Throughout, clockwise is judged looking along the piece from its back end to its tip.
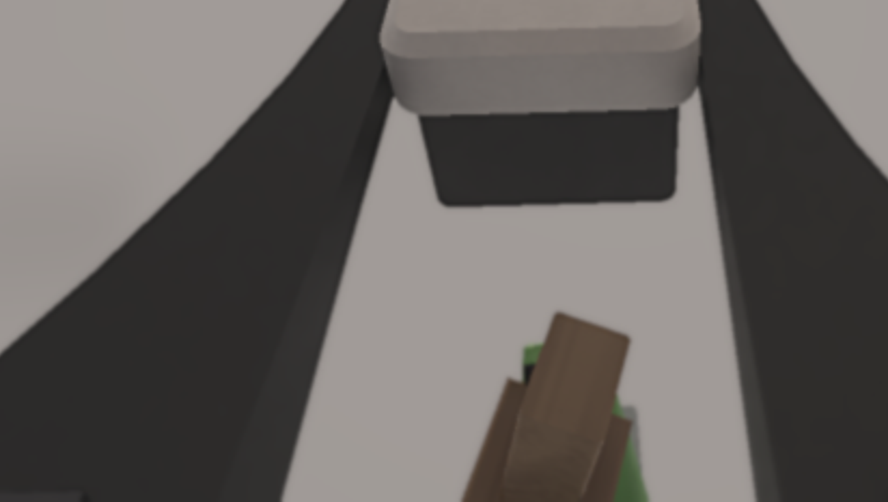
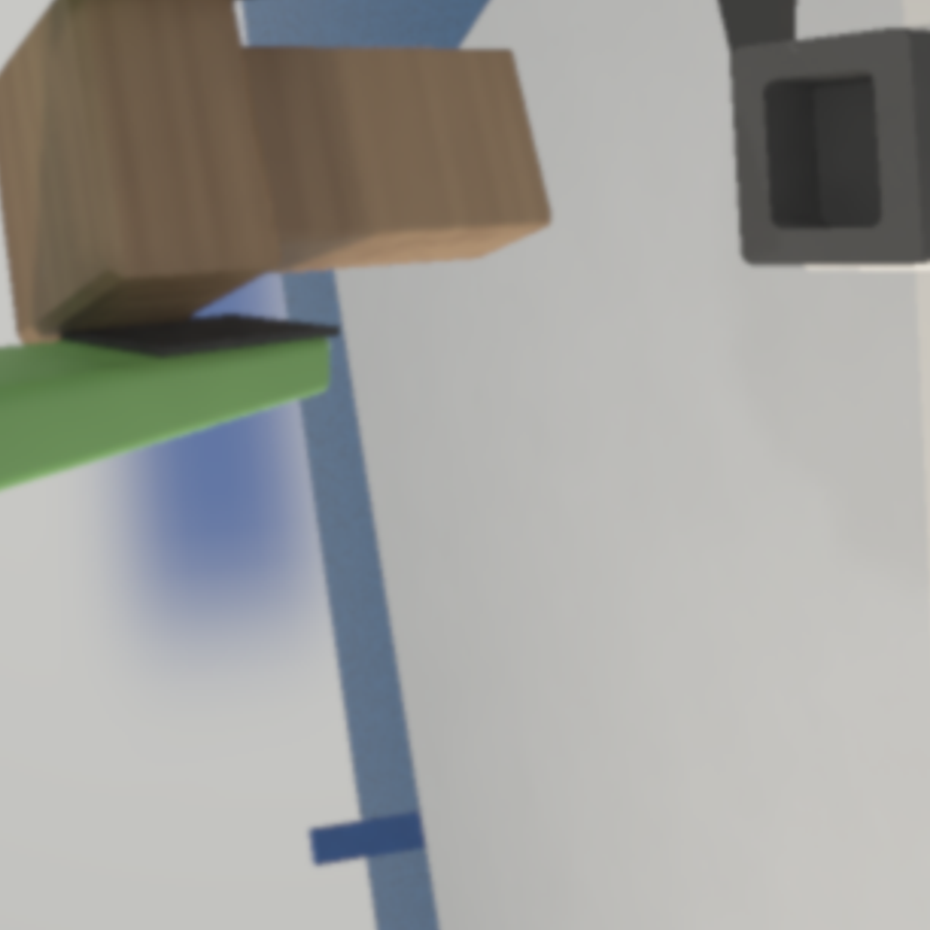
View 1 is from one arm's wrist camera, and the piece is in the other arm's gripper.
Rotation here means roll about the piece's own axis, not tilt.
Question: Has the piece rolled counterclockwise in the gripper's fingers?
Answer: Yes

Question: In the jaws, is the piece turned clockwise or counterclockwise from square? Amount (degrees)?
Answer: Counterclockwise, 18°
